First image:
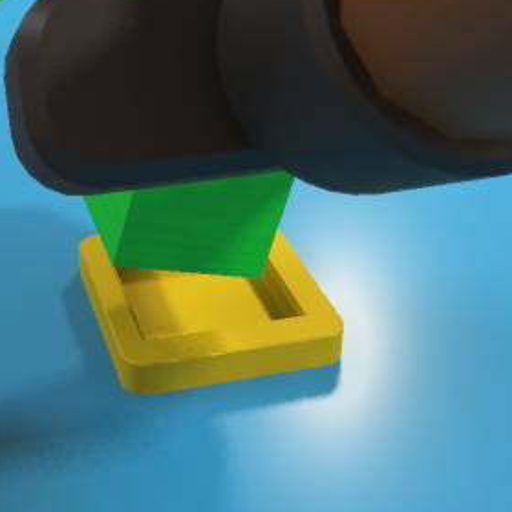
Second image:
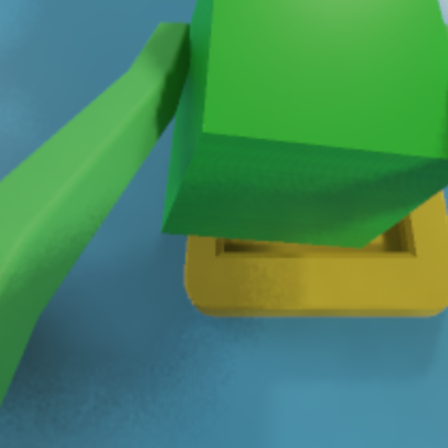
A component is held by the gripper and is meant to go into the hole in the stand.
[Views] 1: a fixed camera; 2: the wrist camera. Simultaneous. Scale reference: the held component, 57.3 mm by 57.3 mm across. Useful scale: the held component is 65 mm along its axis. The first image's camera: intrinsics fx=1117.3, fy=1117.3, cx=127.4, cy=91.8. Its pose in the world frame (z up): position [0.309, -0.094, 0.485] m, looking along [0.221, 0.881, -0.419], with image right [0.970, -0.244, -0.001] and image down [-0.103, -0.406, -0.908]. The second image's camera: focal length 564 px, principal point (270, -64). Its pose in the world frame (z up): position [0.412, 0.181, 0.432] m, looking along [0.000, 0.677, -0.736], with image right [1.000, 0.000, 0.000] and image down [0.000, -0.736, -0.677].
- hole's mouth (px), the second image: (311, 156)
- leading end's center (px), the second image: (265, 140)
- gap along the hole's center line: 28 mm
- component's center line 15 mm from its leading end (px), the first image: (176, 197)
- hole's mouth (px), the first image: (200, 280)
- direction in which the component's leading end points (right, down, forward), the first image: [-0.25, 0.91, 0.34]
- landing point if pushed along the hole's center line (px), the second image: (265, 173)

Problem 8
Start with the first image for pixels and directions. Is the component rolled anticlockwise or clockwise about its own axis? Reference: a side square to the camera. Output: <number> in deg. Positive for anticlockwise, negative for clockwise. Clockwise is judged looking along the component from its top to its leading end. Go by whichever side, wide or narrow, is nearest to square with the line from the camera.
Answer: 24
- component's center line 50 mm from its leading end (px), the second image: (315, 58)

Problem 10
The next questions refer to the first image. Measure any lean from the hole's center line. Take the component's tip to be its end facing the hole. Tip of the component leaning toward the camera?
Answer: Yes

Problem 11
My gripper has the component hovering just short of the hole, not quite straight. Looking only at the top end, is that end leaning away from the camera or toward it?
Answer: Away from the camera.

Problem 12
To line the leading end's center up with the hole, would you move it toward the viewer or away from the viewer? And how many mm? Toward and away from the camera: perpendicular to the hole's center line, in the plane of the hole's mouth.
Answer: away, 10 mm

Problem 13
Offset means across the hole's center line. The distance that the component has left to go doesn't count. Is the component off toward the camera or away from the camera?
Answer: toward the camera
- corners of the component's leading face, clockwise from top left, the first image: (78, 187), (211, 202), (260, 279), (112, 266)
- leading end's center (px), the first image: (166, 231)
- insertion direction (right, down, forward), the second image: [0.00, 0.68, 0.74]
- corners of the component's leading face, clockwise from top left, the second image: (183, 47), (343, 69), (361, 248), (160, 233)
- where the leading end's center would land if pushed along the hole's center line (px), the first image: (165, 294)

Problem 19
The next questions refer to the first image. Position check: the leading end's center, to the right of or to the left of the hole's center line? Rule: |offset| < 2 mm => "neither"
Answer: left

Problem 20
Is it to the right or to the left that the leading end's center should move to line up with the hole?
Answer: right

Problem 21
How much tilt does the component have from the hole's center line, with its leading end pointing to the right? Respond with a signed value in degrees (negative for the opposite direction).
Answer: -14
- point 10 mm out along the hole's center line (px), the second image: (312, 145)
